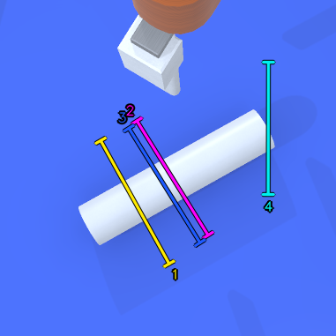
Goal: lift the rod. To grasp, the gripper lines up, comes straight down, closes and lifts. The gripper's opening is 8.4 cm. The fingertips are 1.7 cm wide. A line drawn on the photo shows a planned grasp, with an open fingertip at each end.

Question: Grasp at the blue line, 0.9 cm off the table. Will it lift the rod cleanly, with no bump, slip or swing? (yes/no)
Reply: yes
